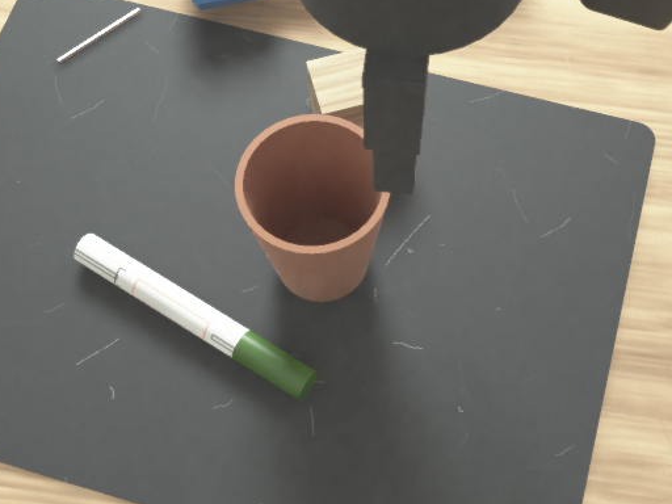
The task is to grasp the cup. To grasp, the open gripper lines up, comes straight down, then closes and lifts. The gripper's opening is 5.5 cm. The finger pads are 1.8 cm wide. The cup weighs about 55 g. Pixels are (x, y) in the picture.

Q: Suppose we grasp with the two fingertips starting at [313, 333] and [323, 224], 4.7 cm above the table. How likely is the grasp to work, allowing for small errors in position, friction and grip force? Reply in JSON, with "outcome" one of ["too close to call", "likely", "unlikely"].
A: {"outcome": "likely"}
